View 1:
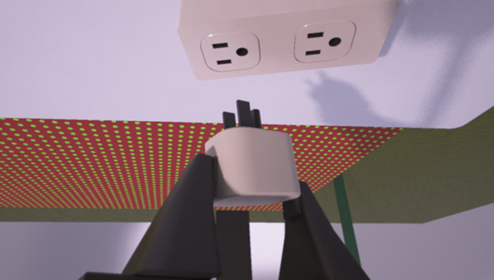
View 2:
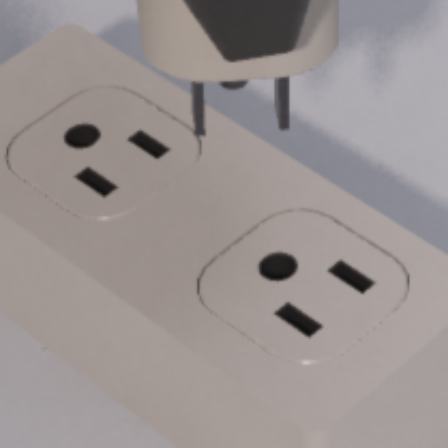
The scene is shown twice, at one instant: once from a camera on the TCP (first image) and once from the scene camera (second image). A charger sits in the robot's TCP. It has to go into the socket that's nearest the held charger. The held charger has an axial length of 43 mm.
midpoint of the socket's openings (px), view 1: (231, 53)
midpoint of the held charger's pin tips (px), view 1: (244, 108)
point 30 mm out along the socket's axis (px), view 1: (232, 98)
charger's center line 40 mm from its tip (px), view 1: (254, 193)
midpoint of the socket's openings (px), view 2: (303, 283)
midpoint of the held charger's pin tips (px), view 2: (237, 104)
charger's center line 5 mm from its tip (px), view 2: (236, 77)
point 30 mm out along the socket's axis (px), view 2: (290, 152)
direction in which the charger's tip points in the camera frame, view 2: [-0.01, 0.82, 0.57]
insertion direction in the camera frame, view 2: [0.05, 0.74, 0.67]
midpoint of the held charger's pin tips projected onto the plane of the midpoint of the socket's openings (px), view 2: (257, 281)
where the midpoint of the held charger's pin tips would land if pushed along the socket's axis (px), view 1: (241, 45)

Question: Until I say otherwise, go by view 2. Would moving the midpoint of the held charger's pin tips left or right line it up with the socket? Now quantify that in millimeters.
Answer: right, 7.5 mm

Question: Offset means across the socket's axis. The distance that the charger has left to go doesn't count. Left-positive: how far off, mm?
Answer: 7.5 mm

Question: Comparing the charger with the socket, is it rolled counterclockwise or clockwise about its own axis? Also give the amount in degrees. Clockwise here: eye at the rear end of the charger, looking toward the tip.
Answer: clockwise, 38°

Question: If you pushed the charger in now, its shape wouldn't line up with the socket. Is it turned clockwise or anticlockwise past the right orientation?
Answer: It's turned clockwise past it.

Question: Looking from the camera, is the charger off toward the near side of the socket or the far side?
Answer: Far side

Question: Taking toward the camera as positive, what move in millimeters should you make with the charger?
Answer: 1.5 mm

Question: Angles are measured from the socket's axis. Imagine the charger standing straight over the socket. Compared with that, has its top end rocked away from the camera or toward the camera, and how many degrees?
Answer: Away from the camera, 7 degrees.

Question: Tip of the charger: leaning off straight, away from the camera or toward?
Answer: Toward

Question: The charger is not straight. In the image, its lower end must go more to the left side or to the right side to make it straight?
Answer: right

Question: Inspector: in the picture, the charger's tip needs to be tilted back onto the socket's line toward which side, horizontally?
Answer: Right

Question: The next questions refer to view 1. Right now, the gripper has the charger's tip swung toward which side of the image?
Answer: Left

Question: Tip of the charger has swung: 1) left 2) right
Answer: 1
